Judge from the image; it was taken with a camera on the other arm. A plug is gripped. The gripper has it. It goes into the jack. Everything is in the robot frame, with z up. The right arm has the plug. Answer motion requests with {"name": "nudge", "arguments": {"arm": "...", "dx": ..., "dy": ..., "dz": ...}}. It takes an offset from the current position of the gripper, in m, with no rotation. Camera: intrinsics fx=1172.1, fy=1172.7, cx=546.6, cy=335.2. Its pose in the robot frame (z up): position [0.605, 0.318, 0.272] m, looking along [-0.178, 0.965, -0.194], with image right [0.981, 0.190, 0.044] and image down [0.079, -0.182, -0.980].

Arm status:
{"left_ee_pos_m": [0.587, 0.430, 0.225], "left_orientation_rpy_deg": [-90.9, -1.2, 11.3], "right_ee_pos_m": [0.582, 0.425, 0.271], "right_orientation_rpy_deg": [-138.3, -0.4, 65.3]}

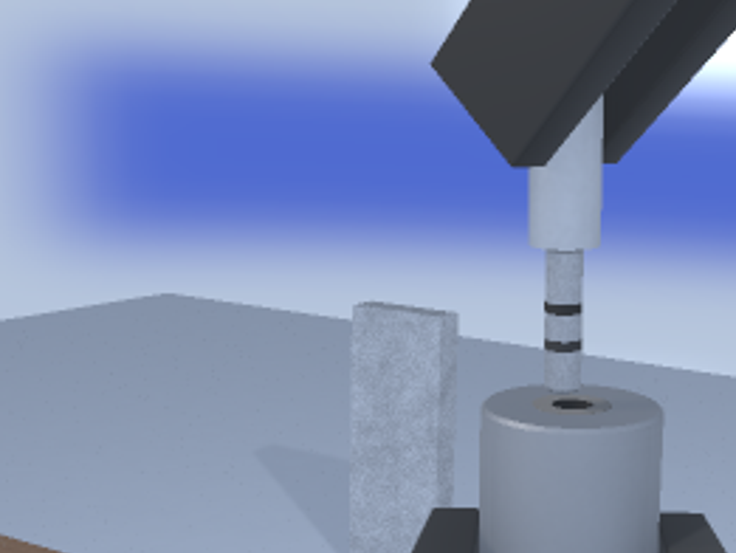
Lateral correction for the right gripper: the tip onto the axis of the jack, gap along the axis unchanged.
{"name": "nudge", "arguments": {"arm": "right", "dx": 0.001, "dy": 0.002, "dz": 0.000}}

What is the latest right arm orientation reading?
[-138.3, -0.4, 65.3]

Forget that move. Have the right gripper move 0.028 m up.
{"name": "nudge", "arguments": {"arm": "right", "dx": 0.000, "dy": 0.000, "dz": 0.028}}
